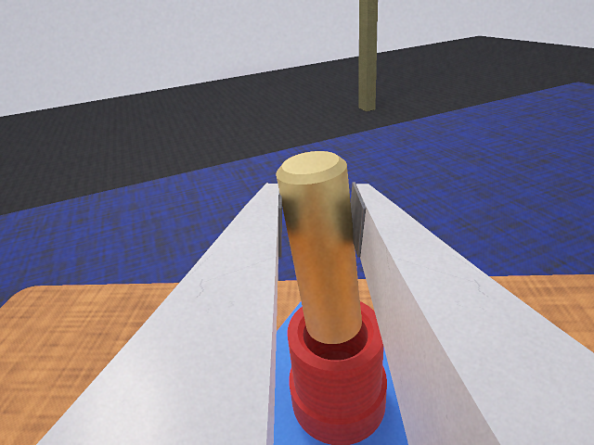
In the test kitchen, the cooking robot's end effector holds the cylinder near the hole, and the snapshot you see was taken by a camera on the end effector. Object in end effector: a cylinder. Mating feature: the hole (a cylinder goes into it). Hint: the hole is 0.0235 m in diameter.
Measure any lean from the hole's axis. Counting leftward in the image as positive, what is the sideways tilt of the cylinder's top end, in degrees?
4°

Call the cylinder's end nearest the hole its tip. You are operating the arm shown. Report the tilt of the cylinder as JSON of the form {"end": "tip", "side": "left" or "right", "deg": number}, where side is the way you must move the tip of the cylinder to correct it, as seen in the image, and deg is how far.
{"end": "tip", "side": "left", "deg": 4}

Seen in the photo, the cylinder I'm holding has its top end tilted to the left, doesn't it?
Yes

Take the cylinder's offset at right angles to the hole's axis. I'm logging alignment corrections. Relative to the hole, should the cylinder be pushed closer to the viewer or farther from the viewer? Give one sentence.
It should be pushed farther from the viewer.

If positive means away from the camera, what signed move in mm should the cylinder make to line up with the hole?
+7.4 mm

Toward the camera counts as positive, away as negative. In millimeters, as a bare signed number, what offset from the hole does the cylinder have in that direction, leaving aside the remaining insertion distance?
7.4

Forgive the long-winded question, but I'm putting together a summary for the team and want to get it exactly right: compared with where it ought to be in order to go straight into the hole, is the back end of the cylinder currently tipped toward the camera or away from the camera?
Away
